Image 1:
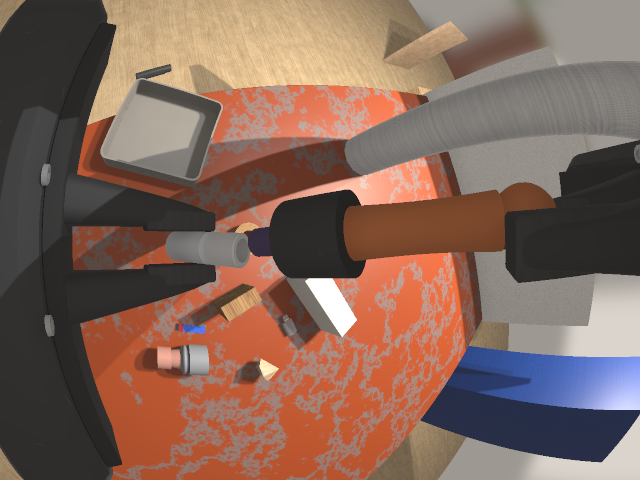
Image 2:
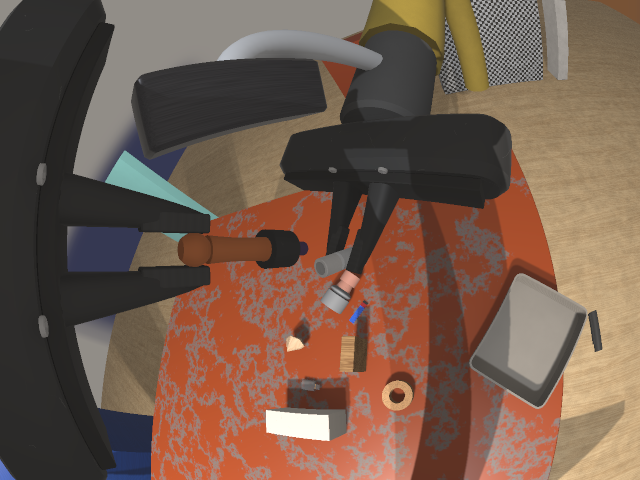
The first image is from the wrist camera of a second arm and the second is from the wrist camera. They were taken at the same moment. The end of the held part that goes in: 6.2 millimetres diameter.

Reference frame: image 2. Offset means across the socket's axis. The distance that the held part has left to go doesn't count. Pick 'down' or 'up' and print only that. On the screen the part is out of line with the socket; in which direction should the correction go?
down
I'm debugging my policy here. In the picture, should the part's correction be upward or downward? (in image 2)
Downward
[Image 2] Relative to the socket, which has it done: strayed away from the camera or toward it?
toward
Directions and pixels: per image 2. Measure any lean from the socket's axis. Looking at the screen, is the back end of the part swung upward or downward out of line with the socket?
upward
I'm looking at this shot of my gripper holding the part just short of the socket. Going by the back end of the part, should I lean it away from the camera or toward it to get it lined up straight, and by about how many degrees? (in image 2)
Away from the camera, 12.3°
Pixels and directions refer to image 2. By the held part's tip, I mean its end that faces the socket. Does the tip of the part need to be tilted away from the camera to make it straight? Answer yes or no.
no
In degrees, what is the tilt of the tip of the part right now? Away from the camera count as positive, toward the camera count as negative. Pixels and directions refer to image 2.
+12.3°
